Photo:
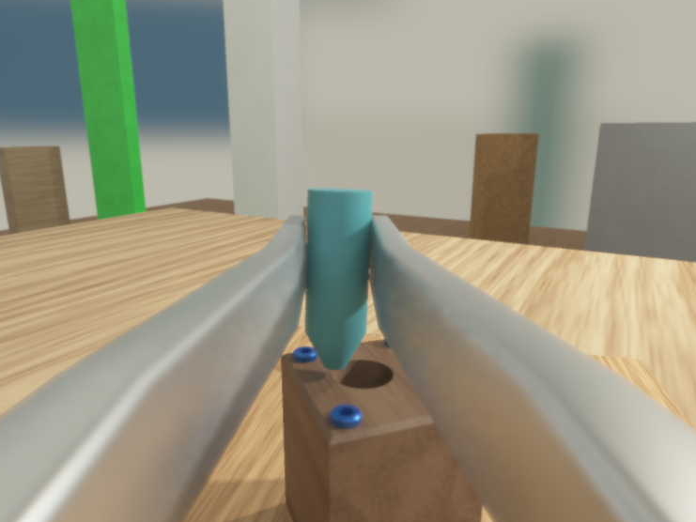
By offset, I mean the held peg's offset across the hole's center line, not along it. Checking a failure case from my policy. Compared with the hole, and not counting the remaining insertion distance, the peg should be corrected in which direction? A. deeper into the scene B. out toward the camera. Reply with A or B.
A

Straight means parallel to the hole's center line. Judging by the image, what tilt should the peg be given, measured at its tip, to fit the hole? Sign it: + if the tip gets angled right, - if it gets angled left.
2°

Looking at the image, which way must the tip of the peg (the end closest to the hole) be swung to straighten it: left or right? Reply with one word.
right

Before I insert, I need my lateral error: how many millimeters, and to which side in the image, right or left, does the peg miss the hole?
7 mm, left

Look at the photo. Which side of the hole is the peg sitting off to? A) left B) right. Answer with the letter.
A

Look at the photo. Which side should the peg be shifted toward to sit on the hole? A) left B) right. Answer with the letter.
B

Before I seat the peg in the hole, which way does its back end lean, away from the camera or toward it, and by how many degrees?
Away from the camera, by 4 degrees.

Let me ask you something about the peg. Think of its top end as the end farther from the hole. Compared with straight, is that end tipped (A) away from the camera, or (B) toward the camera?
A

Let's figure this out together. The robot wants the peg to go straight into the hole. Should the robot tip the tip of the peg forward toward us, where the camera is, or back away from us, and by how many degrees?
Back away from us, 4 degrees.
